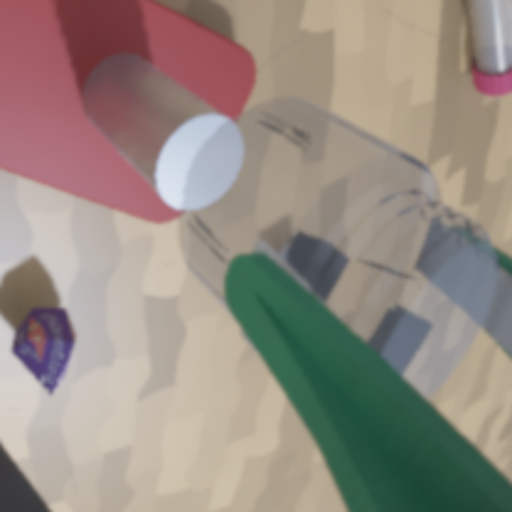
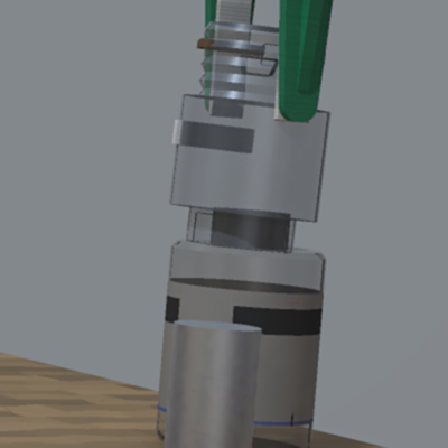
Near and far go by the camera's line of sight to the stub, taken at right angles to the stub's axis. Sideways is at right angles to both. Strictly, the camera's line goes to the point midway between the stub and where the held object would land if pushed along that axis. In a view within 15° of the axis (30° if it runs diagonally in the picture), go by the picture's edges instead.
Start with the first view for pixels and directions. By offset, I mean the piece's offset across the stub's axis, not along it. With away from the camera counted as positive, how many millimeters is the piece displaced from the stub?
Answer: -5.5 mm
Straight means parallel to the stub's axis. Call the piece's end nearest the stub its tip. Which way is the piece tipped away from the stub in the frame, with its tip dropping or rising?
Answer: dropping
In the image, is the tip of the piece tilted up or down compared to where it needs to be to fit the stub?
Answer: down
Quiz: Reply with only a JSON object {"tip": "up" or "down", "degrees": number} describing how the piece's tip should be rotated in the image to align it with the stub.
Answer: {"tip": "up", "degrees": 2}
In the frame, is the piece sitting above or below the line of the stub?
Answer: Above
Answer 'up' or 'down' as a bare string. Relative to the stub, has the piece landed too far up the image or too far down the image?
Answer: up
